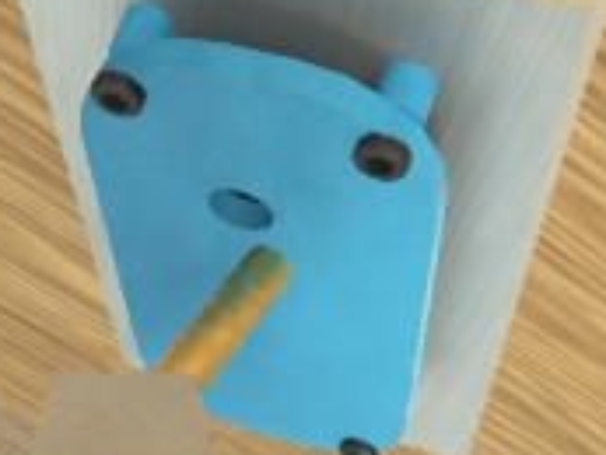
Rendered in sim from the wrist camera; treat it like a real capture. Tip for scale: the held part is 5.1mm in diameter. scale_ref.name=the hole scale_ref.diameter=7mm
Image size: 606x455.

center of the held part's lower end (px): (270, 265)
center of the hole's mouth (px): (240, 210)
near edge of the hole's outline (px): (246, 193)
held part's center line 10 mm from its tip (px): (216, 332)
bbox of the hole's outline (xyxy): [207, 189, 273, 230]
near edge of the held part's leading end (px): (277, 251)
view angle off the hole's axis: 61°
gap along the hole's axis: 5.2 mm
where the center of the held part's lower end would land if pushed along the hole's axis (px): (286, 221)

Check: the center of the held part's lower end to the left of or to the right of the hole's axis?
right

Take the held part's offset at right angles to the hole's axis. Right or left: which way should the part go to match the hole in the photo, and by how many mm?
Left, 4.7 mm

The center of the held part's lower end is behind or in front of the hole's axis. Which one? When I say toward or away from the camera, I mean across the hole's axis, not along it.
in front

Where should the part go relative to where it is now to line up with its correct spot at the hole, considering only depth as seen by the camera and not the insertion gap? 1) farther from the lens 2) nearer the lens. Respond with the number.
1

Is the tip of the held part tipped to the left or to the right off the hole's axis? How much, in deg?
15° right

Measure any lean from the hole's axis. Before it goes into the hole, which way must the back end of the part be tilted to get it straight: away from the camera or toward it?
The back end must be tilted 11° away from the camera.

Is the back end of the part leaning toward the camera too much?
Yes
